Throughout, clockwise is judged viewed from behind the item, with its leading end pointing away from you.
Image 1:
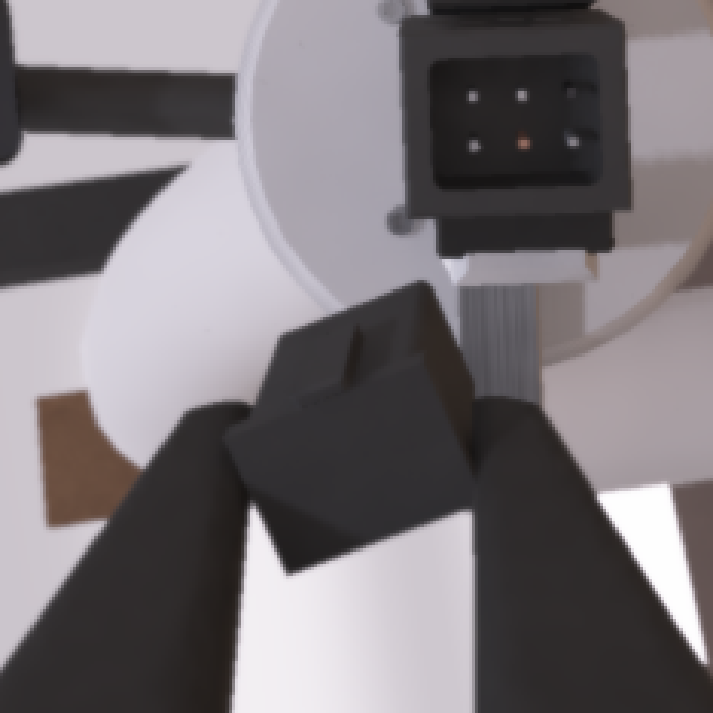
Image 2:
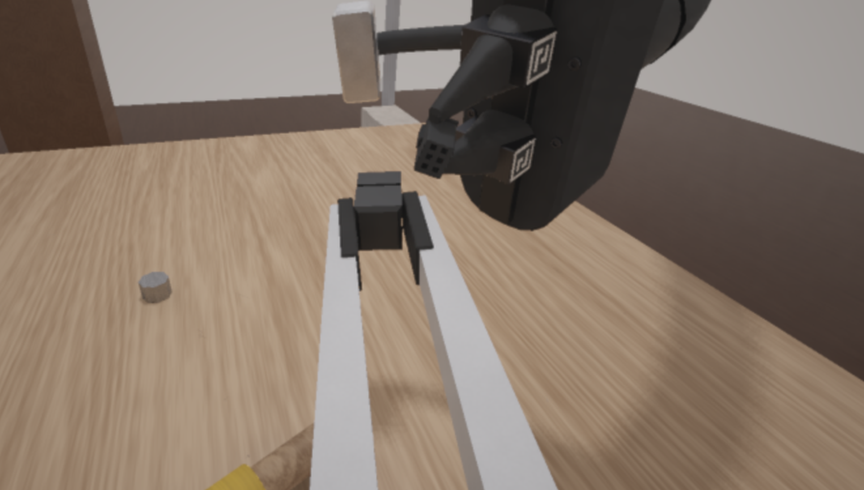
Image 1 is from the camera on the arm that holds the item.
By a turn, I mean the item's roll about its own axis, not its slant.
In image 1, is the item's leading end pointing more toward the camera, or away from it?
away

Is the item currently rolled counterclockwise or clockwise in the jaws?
counterclockwise

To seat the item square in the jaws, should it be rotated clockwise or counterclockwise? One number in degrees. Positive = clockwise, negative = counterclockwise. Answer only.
20
